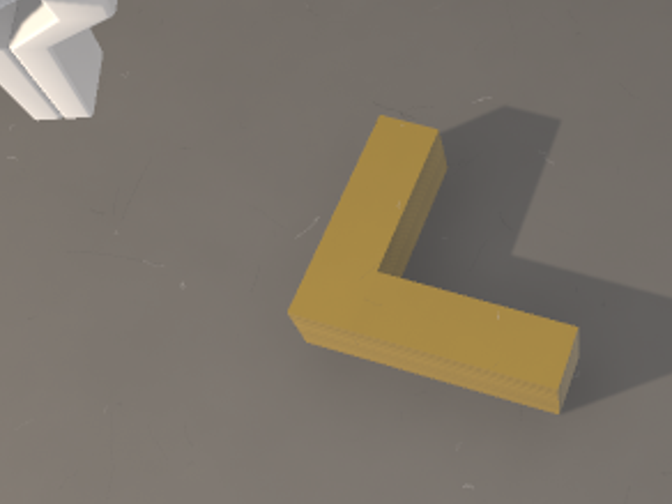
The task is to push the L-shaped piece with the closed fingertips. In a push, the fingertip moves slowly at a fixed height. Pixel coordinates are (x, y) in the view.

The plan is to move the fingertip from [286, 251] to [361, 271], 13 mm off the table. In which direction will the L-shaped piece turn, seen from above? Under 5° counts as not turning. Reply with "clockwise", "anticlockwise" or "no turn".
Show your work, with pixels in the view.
In the view, it goes mostly right.
The center of mass is at [416, 283].
The push's line passes through the center of mass.
Pushing right, through the center of mass, slides it with almost no turn.
Answer: no turn
